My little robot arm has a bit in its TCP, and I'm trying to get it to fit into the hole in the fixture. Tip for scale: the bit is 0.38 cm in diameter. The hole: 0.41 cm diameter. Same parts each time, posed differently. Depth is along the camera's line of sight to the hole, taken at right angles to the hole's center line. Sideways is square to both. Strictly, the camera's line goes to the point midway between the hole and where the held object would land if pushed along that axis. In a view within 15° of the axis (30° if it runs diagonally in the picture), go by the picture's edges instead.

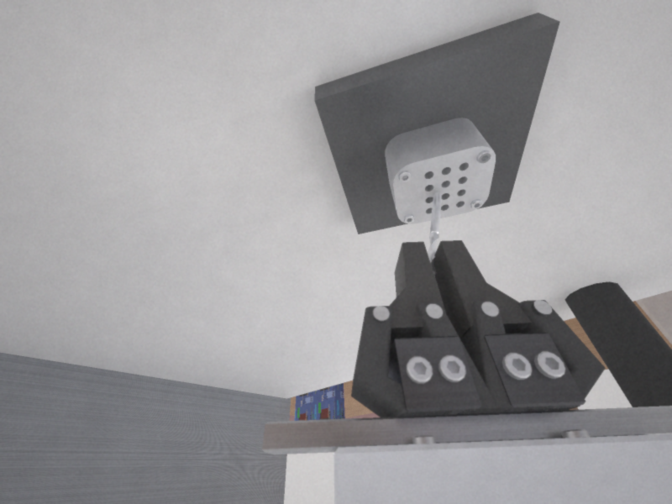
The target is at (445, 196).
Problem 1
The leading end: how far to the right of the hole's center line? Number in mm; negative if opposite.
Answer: -2.9
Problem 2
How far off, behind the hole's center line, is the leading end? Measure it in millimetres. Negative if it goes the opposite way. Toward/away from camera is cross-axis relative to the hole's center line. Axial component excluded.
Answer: -3.6
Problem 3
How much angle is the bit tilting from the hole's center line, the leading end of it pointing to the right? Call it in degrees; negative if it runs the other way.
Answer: 15
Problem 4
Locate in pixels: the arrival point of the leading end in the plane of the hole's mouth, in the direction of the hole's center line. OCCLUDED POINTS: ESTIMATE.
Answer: (437, 194)

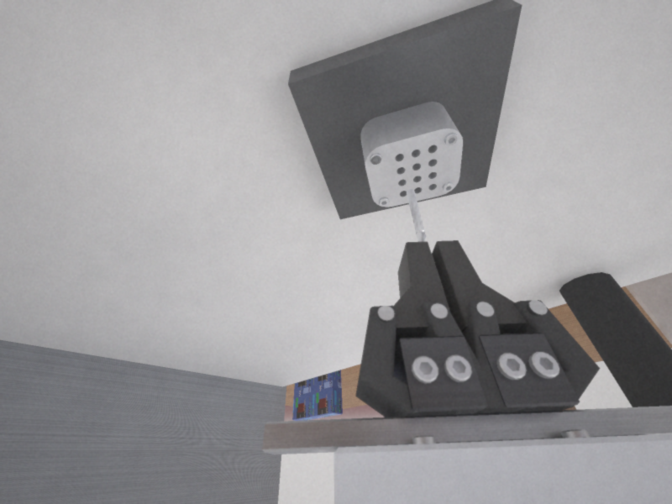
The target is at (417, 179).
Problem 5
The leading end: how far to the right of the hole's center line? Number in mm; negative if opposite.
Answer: -4.9
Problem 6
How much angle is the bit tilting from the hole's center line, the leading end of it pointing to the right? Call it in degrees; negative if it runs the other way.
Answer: 2
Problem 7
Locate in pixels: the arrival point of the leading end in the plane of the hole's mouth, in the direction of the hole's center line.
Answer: (406, 179)

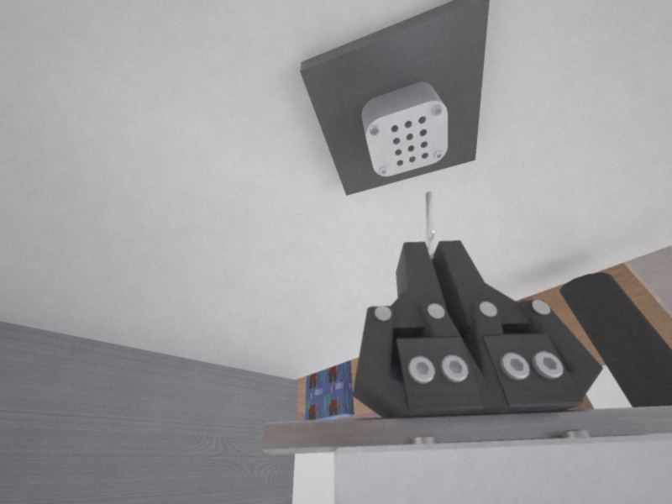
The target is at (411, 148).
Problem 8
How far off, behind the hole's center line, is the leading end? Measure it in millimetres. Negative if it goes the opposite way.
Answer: -1.0
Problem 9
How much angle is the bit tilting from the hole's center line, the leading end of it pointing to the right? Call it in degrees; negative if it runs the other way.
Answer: 12
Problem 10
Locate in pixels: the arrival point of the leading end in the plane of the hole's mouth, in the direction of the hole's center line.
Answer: (411, 146)

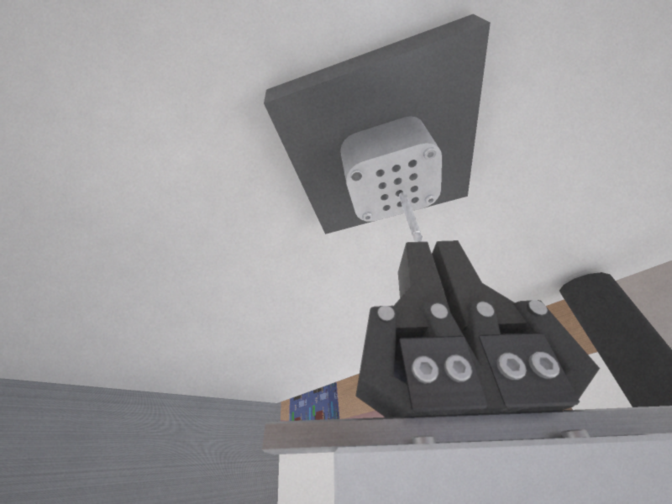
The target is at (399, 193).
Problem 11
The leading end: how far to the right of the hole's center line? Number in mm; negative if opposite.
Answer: 1.1
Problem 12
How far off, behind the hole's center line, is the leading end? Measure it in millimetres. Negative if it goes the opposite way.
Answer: -1.3
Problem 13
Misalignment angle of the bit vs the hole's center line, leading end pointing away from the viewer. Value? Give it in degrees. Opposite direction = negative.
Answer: 2
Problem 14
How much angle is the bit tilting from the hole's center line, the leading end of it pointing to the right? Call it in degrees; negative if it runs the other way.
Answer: 1
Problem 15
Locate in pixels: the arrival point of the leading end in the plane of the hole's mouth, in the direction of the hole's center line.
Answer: (400, 190)

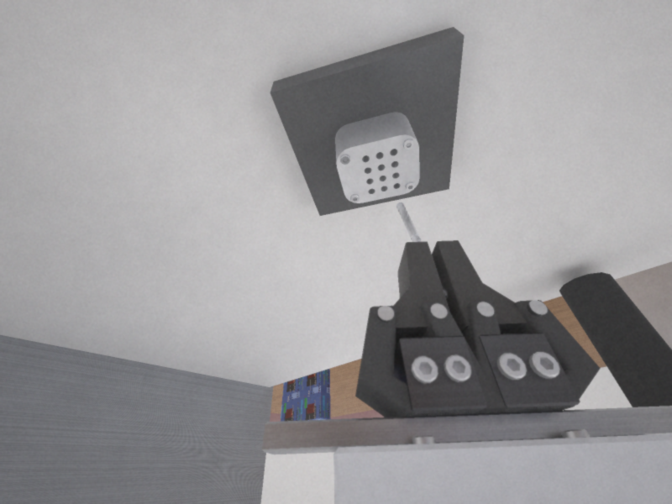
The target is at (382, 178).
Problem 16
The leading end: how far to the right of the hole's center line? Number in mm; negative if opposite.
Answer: 5.1
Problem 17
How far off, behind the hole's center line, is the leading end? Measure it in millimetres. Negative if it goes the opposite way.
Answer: -1.5
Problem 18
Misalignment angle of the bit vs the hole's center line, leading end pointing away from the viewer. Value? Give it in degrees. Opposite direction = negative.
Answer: 9
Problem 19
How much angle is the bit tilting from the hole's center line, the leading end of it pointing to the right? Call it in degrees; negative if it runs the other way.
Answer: -5
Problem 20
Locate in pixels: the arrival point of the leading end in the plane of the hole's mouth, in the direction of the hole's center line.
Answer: (391, 173)

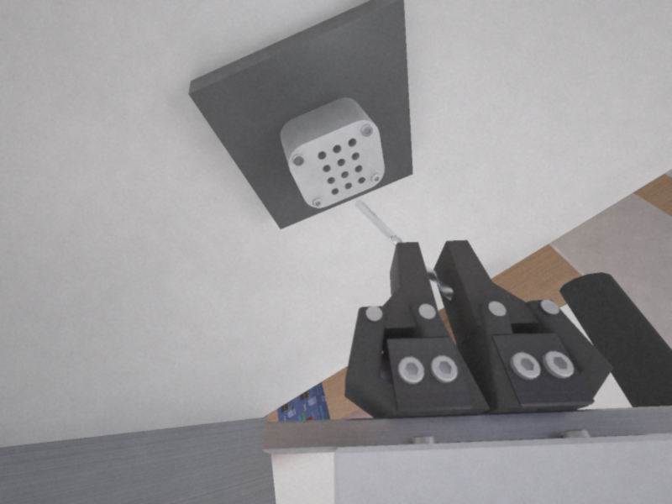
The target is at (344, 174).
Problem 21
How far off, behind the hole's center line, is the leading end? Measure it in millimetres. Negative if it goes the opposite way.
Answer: 4.5
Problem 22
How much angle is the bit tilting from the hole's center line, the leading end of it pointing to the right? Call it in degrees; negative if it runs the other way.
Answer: -14
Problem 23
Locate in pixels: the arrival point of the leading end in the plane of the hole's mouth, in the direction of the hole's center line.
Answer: (346, 181)

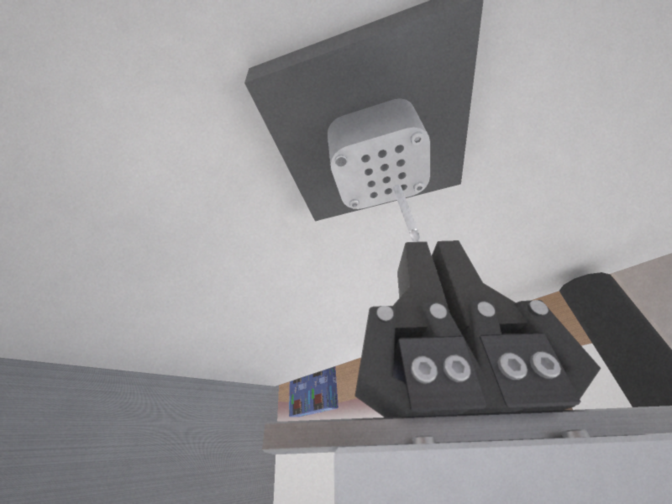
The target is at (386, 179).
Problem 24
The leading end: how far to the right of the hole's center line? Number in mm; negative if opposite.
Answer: 3.5
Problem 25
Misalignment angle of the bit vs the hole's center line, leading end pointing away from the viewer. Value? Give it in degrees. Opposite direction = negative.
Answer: -5
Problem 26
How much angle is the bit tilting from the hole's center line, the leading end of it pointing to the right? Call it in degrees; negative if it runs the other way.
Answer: -2
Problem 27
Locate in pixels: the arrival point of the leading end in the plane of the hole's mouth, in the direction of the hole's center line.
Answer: (394, 179)

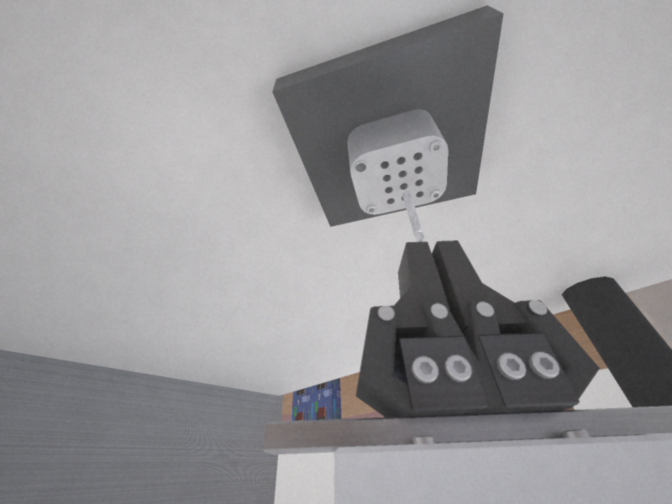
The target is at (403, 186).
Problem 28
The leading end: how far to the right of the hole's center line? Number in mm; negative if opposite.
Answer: 0.0
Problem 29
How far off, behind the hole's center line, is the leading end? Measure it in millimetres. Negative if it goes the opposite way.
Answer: 0.0
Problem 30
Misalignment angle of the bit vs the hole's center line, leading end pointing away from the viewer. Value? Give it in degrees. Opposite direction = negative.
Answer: 0
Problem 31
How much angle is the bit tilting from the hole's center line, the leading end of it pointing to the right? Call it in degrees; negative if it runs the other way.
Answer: 0
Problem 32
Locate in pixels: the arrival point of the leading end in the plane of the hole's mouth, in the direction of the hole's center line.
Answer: (403, 186)
